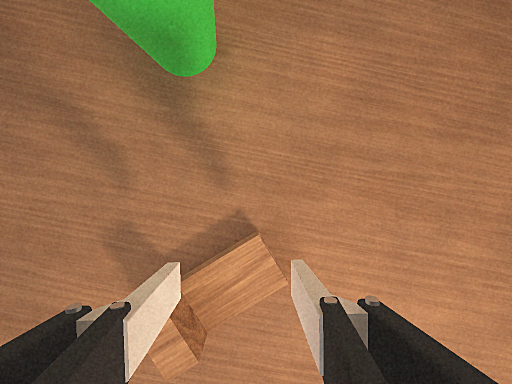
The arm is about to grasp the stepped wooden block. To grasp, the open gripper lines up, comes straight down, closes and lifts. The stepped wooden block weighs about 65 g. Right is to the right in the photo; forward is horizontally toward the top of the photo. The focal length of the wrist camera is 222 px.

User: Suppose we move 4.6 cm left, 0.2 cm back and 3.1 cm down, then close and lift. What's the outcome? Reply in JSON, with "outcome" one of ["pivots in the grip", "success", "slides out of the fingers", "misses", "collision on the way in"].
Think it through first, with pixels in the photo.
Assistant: Open fingertips: (129, 265) and (219, 263)
Their height above the table: 2.6 cm
Way in: clear.
Between the pads: nothing. They close 0.7 cm to the side of it.
Answer: {"outcome": "misses"}

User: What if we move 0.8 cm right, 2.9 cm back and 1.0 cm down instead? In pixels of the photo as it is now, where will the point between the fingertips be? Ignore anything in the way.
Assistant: (250, 316)

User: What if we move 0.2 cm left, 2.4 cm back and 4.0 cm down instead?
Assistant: (236, 288)

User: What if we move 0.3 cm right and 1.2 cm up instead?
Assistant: (240, 289)
